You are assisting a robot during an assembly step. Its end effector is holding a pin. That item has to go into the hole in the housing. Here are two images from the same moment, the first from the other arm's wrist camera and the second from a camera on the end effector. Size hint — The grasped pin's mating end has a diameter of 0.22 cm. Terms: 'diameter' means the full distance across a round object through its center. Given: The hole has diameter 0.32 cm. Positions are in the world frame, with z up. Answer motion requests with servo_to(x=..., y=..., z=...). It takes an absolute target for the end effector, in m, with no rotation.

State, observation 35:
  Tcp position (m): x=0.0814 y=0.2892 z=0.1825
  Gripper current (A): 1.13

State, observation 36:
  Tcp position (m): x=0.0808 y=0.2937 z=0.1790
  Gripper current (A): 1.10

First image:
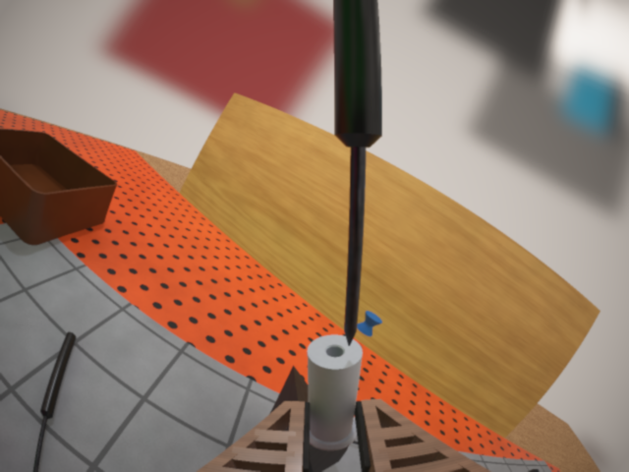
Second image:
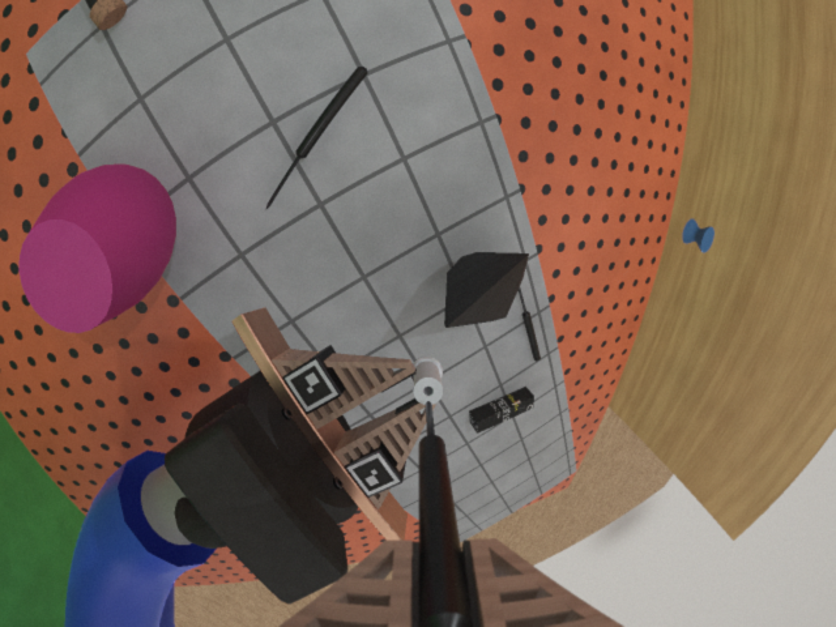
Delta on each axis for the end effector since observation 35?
x=-0.0006 y=0.0045 z=-0.0035
